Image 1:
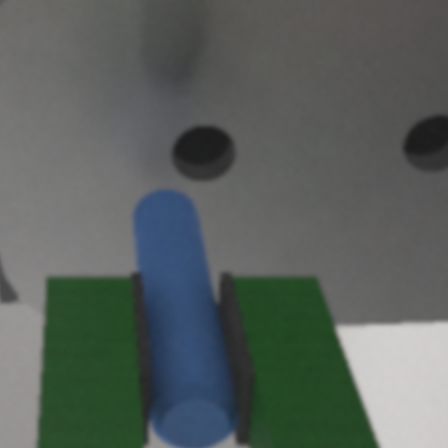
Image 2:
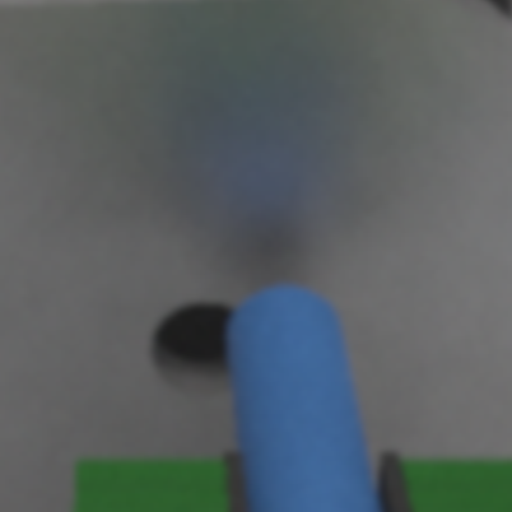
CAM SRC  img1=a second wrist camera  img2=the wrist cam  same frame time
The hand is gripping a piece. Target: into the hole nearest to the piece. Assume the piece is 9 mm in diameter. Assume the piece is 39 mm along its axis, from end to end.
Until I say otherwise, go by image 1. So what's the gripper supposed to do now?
Shift the piece 7 mm to the right and 5 mm nearer to the camera. Then guide it straight in.
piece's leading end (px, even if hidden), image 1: (164, 212)
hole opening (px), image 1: (203, 153)
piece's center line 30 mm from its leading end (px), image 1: (186, 365)
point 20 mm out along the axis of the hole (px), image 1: (223, 235)
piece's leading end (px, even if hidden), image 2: (283, 328)
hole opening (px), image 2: (205, 349)
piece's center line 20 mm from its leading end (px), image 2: (307, 489)
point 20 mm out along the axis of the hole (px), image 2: (215, 502)
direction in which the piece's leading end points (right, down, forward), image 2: [0.00, -0.39, 0.92]
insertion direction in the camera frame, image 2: [0.00, -0.39, 0.92]
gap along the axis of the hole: 6 mm
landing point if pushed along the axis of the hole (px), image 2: (277, 288)
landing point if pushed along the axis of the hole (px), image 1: (161, 189)
